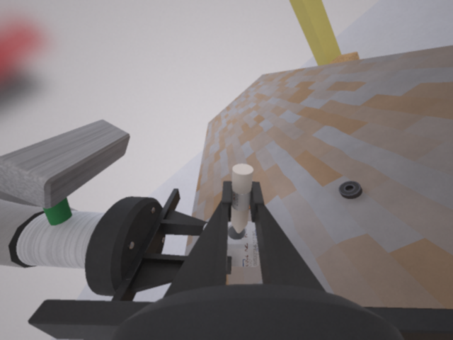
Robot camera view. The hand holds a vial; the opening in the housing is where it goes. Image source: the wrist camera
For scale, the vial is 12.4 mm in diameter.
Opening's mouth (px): (236, 231)
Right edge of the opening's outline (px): (245, 230)
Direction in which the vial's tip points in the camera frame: [-0.02, 0.84, 0.53]
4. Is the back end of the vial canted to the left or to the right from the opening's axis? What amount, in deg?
4.9 deg right
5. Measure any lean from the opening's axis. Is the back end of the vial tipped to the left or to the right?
right
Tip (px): (238, 231)
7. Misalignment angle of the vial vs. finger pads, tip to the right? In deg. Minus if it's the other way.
0.0
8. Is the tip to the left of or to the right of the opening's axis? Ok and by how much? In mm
2 mm right
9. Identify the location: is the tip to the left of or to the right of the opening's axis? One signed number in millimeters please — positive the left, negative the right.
-2
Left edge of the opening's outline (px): (227, 231)
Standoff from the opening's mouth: 1 mm
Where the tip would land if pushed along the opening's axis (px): (238, 232)
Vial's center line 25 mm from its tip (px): (240, 208)
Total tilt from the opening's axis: 4.9 deg
